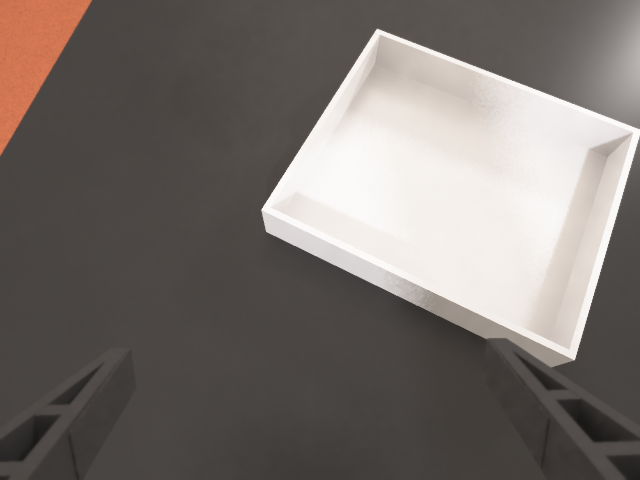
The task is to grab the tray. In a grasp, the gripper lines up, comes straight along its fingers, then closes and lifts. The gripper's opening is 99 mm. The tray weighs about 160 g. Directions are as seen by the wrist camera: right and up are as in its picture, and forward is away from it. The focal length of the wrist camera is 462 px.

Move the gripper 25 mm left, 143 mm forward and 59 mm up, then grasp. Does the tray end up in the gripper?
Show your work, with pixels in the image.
Open fingertips: (190, 201) and (357, 198)
Their height above the table: 35 mm
Way in: clear.
The fingers overlap it by 1 mm from their tips.
They meet a corner or a slope.
That's too steep for friction to hold.
Answer: No.
